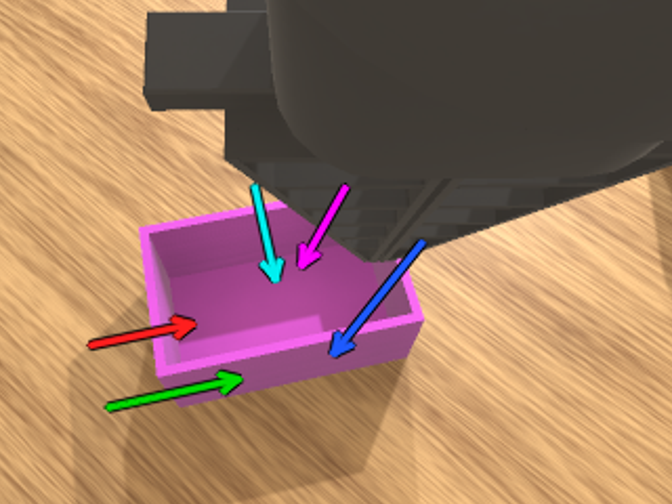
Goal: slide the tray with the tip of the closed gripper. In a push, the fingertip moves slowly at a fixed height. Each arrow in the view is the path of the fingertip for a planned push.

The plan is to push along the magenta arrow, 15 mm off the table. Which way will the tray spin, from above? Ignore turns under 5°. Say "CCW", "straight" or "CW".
CW
